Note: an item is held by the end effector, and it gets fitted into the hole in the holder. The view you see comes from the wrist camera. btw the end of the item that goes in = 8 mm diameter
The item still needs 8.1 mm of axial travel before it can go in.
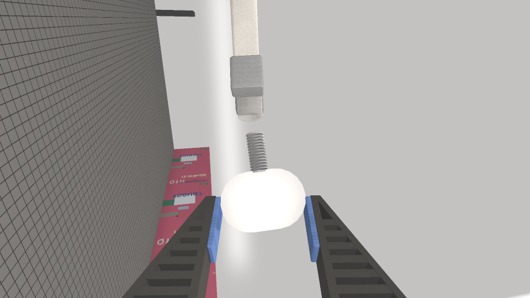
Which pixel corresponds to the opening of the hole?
[250, 117]
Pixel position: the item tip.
[254, 133]
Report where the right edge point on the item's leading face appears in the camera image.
[262, 132]
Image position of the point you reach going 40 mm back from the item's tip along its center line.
[266, 225]
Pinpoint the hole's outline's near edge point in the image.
[250, 113]
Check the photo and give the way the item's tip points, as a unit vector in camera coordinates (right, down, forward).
[-0.13, -0.97, 0.19]
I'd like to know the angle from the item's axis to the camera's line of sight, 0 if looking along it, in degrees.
76°
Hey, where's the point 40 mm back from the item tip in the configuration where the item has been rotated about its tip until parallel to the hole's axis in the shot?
[259, 226]
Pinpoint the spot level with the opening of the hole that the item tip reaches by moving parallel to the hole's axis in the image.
[253, 116]
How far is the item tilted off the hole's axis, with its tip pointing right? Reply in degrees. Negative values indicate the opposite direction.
-5
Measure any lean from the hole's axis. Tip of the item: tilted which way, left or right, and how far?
5° to the left
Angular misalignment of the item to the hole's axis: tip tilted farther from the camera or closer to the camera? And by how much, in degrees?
closer, 4°
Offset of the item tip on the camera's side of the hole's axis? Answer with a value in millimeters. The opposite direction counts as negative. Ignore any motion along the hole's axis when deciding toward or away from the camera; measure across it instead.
0.7
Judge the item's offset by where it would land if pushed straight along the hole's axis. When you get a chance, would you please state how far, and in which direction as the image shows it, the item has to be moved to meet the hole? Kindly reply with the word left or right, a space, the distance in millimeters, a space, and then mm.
left 1.5 mm
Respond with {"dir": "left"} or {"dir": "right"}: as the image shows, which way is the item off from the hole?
{"dir": "right"}
